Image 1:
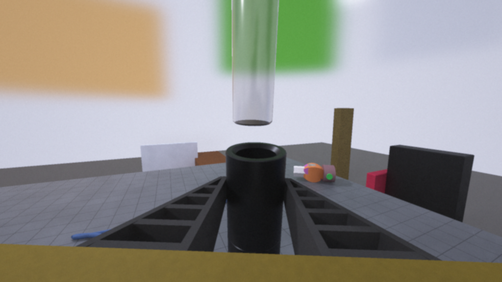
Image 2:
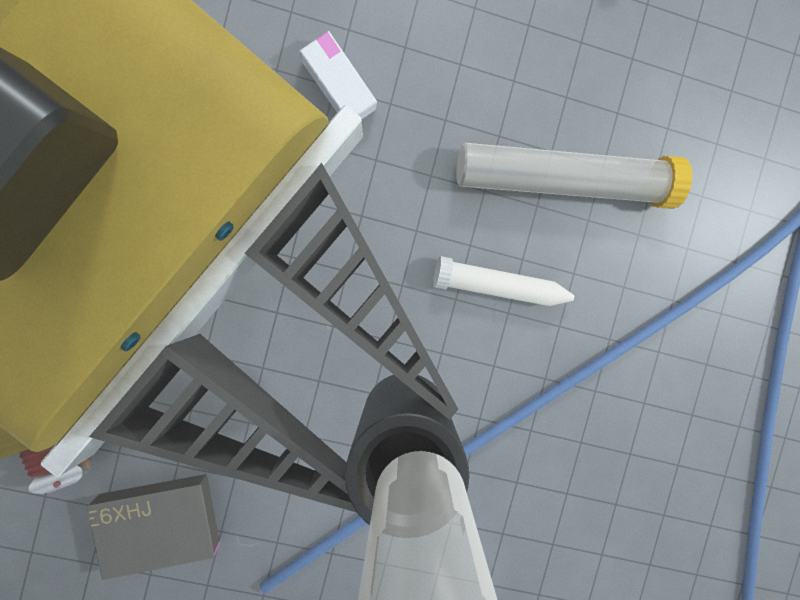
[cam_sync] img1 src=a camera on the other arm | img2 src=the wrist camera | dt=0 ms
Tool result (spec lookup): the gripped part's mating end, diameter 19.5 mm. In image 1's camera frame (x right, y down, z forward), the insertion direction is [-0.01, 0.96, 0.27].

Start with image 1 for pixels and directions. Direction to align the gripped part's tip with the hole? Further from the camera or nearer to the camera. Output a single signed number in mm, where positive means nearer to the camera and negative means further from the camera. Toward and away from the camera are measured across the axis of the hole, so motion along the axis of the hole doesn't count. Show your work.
Image 1: tip at (252, 122), hole at (256, 150)
Image 2: tip at (420, 494), hole at (407, 476)
Let g be the gap along the axis, d the offset away from image 1's camera, and s the offset to the right in image 1
s ≈ -2.1 mm
In image 1 it looks 13.4 mm out along the axis: 0.95 g + 0.31 d = 13.4
In image 2 it looks 2.8 mm across the axis (right is positive): 0.75 d - 0.66 s = 2.8
Solving: g = 13.5 mm, d = 1.9 mm
So: 1.9
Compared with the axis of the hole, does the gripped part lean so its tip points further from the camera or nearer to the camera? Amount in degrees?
0 deg
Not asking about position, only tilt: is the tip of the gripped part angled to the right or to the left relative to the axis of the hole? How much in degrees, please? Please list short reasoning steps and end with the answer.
Tip at (252, 122)
30 mm back along its center line: (253, 56)
If it were straight, that would be at (253, 56)
The difference has a component of 0.6 px to the right
At about 2.24 px/mm, that's 0.6 / 2.24 = 0.3 mm
Its tail end leans asin(0.3 / 30) = 1° that way, so its tip points to the left
So: Left, 1 deg
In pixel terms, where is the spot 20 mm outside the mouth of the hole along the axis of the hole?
(256, 109)
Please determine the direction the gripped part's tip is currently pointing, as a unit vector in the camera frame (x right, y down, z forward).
[-0.02, 0.96, 0.27]
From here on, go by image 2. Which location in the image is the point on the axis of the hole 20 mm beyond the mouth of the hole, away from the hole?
(408, 508)
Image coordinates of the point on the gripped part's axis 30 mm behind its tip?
(424, 561)
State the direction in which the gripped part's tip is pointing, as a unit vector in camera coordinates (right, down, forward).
[0.01, 0.00, 1.00]
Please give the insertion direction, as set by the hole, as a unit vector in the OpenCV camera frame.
[0.00, 0.00, 1.00]
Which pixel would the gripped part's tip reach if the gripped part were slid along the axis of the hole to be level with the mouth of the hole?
(418, 474)
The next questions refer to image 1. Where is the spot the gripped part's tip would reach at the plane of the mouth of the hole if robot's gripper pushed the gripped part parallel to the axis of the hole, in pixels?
(251, 148)
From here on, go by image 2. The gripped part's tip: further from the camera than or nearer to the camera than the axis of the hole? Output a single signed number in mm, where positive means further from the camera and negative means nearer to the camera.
-0.2
